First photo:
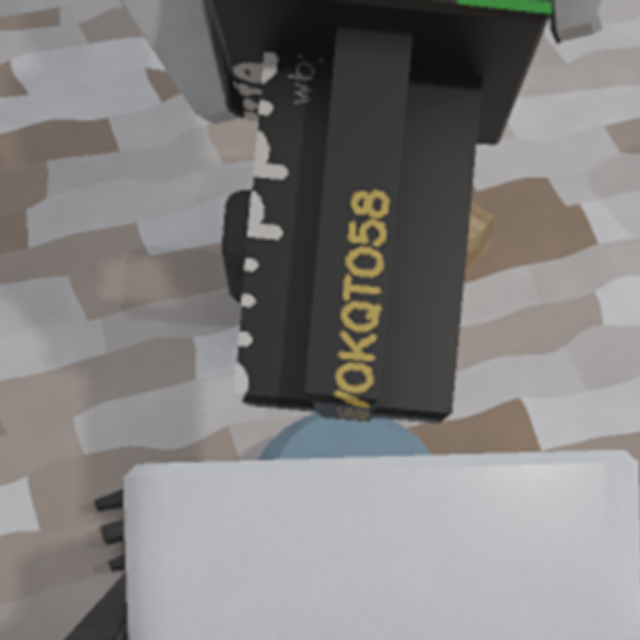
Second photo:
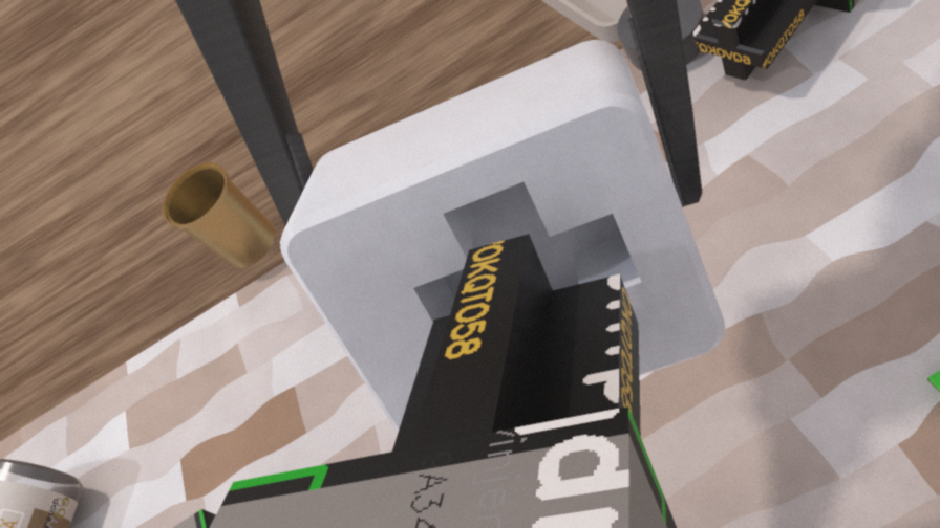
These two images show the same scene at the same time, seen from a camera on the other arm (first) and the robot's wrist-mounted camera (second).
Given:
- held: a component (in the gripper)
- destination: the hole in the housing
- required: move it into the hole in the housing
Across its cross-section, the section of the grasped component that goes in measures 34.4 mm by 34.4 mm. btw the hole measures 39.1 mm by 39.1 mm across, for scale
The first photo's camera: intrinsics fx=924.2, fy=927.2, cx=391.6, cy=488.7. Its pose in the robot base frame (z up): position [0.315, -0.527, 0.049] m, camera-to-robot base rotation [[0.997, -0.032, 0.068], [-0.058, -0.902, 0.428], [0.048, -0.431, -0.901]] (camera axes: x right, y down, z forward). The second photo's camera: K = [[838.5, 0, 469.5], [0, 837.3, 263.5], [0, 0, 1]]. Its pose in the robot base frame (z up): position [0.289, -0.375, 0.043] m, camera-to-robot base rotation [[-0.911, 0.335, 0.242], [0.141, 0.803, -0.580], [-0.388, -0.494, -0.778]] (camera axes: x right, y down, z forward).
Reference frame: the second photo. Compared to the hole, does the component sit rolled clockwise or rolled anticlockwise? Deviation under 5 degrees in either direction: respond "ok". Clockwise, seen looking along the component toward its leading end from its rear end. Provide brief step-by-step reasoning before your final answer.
Across its leading end, its midline runs from (452, 336) to (622, 297)
Matched to the hole, that would run from (454, 339) to (621, 293)
So it's rolled about 3° clockwise
So: ok

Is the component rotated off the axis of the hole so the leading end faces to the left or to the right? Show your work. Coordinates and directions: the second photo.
Leading end at (534, 317)
30 mm back along its center line: (516, 438)
If it were straight, that would be at (539, 432)
The difference has a component of 23.7 px to the left
At about 6.82 px/mm, that's 23.7 / 6.82 = 3.5 mm
Its rear end leans asin(3.5 / 30) = 7° that way, so its leading end points to the right
So: Right

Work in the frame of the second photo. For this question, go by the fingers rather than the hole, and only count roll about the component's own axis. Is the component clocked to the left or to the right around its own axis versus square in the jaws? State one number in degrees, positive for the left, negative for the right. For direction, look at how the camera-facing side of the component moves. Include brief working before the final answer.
Across its leading end, its midline runs from (452, 336) to (622, 297)
Square in the fingers, that would run from (445, 309) to (626, 326)
So it's rolled about 22° to the left
So: 22

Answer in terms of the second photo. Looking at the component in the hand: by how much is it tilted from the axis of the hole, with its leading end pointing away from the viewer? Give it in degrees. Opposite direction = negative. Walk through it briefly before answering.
Leading end at (534, 317)
30 mm back along its center line: (516, 438)
If it were straight, that would be at (539, 432)
The difference has a component of 5.9 px away from the viewer
At about 5.15 px/mm, that's 5.9 / 5.15 = 1.1 mm
Its rear end leans asin(1.1 / 30) = 2° that way, so its leading end points toward the viewer
So: -2

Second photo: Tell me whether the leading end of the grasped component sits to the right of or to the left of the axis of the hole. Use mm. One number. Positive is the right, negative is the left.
1.2

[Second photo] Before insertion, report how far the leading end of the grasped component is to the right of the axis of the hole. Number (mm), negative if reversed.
1.2

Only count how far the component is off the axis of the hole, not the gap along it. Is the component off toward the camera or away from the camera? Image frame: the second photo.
away from the camera

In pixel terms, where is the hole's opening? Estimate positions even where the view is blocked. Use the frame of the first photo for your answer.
(348, 462)

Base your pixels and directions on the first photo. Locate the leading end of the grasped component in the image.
(343, 413)

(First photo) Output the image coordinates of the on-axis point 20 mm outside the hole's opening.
(344, 337)

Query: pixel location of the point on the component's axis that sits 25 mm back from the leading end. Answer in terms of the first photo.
(357, 259)

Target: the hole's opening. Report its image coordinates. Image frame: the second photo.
(526, 285)

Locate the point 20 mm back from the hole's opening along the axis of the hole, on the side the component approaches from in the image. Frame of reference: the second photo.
(528, 349)

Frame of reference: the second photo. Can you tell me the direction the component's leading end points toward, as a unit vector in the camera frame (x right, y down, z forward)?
[0.15, -0.54, 0.83]

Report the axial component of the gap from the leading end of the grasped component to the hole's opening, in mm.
8.1

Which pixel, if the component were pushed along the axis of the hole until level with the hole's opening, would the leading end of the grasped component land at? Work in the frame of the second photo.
(533, 293)

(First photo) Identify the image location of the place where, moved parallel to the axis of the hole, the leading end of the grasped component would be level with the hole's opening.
(345, 463)

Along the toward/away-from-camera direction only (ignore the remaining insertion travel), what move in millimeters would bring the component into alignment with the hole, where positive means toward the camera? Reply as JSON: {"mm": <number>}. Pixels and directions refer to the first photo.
{"mm": 2.1}

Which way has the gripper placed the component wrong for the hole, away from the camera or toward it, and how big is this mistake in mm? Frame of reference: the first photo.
Away from the camera, 2.1 mm.
